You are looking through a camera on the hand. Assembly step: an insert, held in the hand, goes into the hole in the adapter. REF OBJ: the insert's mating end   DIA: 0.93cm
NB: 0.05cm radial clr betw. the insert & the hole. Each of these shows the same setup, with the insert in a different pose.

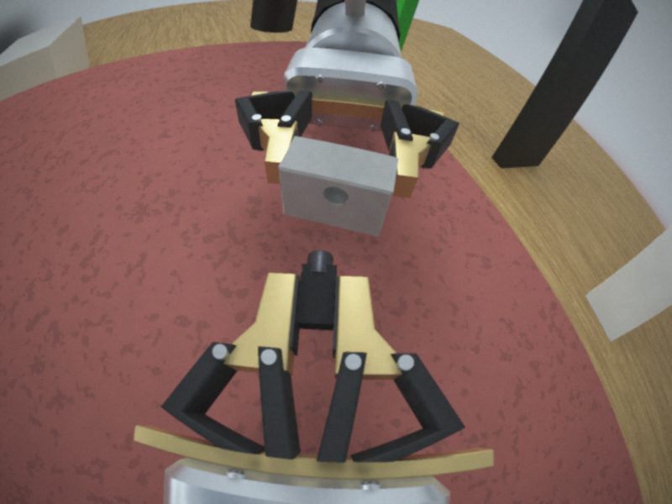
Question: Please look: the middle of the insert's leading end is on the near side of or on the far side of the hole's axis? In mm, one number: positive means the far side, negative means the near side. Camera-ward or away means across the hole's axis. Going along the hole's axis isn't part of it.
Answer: +1.3

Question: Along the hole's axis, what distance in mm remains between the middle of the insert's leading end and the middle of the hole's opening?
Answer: 27.6 mm

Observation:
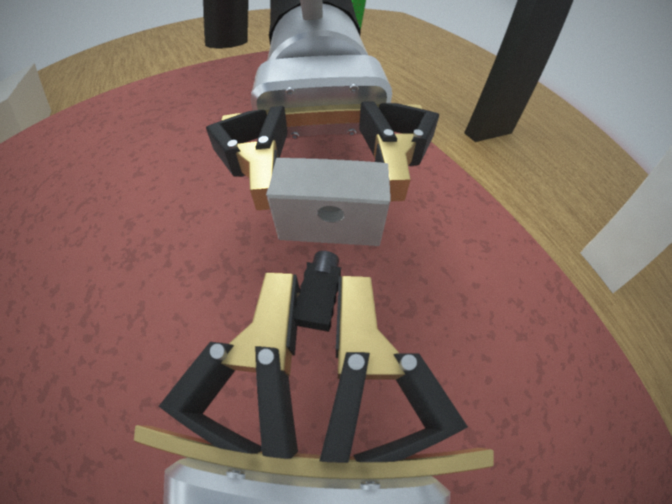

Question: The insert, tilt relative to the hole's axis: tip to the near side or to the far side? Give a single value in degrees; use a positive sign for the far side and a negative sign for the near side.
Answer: +2

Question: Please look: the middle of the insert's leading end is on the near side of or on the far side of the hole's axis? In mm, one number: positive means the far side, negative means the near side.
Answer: +1.6

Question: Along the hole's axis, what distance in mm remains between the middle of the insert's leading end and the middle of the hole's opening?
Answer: 18.1 mm
